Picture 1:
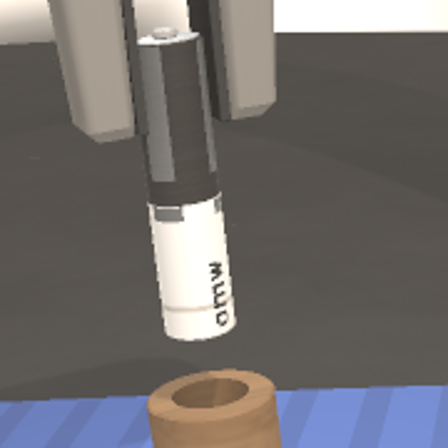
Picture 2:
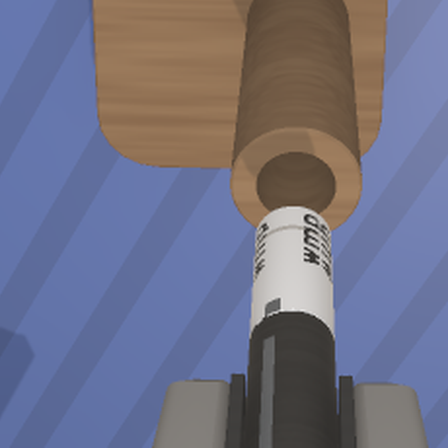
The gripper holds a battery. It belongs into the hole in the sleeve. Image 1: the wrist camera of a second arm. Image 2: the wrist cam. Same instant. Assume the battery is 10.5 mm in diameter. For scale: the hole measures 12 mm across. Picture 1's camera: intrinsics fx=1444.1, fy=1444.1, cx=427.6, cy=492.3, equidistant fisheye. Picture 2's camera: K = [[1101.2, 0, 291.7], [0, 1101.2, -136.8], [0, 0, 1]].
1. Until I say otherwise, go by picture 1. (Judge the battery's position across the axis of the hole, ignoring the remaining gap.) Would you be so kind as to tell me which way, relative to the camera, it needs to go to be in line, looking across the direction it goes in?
Away from the camera

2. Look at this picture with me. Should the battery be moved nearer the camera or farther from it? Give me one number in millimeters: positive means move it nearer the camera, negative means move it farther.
-0.7 mm
